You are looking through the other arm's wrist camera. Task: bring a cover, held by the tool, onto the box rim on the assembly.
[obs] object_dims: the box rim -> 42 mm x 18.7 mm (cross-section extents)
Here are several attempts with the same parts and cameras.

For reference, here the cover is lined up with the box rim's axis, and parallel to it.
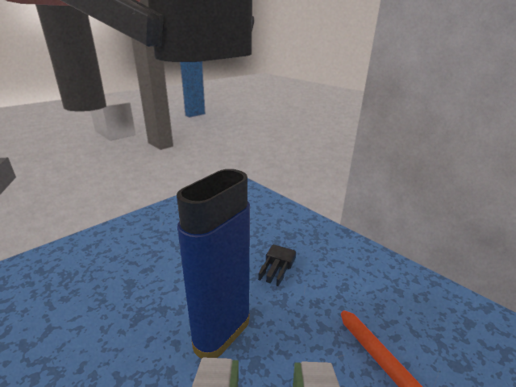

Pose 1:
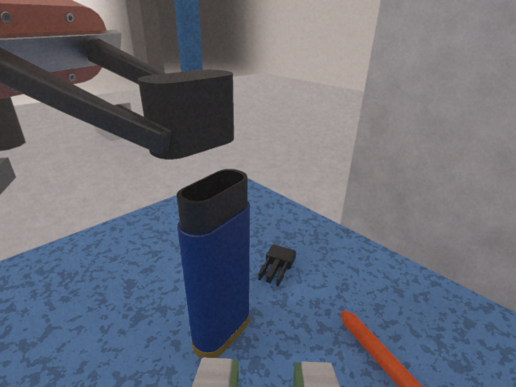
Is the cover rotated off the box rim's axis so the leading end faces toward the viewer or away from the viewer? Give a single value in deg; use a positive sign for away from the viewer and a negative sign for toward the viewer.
0.0

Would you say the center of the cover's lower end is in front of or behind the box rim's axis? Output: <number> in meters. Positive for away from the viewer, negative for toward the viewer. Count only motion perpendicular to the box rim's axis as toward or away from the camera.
0.0100
